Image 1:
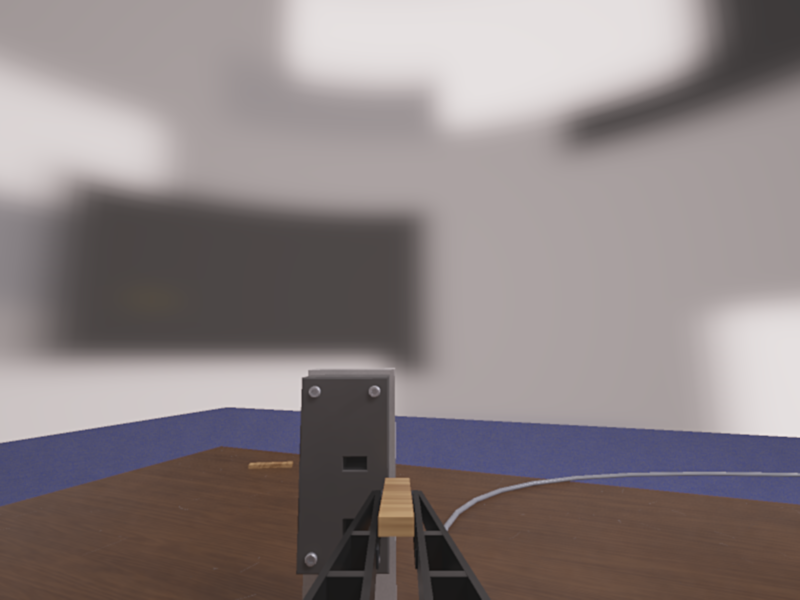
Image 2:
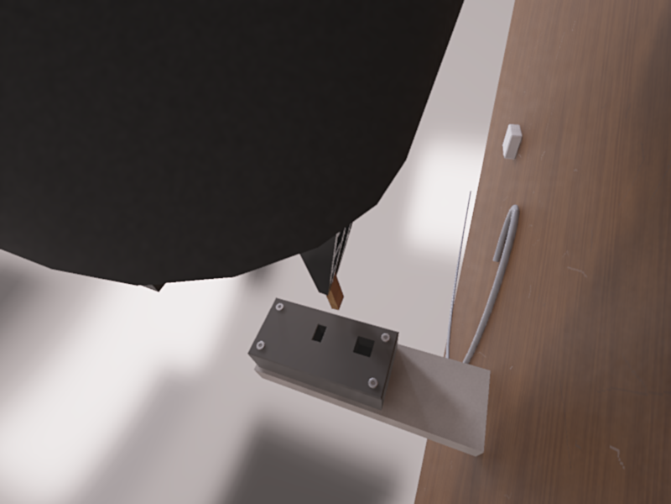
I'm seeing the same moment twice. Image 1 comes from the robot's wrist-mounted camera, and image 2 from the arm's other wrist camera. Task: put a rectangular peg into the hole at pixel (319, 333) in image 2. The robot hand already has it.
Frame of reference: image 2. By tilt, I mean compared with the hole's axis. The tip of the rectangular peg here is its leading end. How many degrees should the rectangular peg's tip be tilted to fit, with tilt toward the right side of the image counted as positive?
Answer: -5°
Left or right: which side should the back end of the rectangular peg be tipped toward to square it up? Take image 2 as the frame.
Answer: Right
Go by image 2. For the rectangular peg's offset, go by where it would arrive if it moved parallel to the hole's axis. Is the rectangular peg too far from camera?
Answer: Yes
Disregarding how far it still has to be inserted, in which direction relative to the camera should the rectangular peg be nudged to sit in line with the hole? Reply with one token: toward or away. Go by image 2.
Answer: toward
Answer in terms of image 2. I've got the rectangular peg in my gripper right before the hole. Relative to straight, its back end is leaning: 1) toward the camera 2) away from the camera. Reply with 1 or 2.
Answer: 2
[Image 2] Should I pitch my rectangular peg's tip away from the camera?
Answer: Yes.
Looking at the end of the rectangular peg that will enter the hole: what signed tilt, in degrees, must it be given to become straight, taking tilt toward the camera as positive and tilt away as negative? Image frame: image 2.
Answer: -3°
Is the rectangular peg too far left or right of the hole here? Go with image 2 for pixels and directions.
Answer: right
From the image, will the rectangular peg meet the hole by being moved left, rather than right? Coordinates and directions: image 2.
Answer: Yes
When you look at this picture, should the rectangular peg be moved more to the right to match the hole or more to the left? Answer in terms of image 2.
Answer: left
